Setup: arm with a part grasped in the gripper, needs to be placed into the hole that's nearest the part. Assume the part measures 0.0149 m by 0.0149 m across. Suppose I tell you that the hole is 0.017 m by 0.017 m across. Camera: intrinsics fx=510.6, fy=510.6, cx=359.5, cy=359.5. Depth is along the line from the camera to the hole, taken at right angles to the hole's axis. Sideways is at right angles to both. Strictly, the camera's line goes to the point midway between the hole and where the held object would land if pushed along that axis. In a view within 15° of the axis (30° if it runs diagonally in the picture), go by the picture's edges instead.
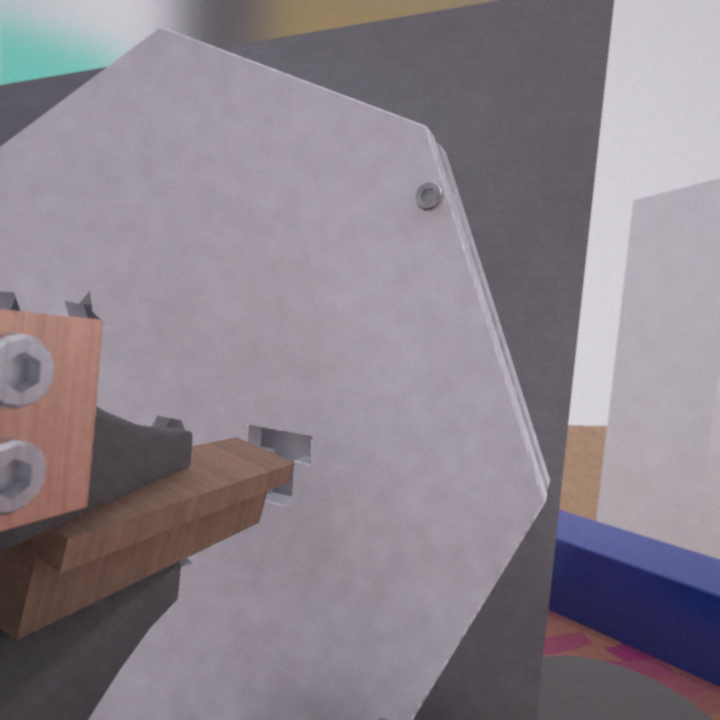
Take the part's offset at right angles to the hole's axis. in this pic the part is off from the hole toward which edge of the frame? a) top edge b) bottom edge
b
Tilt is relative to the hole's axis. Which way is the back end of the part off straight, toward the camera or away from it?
Toward the camera, by 2°.
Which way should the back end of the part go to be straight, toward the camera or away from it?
Away from the camera, by 2°.
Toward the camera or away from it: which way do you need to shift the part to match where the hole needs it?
Away
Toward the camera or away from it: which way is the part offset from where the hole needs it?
Toward
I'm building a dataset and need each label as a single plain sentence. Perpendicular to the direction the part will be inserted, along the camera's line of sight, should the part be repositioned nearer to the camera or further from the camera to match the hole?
It should be repositioned further from the camera.
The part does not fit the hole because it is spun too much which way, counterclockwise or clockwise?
clockwise
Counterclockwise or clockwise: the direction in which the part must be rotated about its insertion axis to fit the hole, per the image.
counterclockwise
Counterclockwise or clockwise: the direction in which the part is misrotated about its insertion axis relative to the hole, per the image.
clockwise
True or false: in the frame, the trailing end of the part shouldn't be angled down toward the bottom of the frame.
False
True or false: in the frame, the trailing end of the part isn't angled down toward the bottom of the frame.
True
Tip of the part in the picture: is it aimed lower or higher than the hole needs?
lower
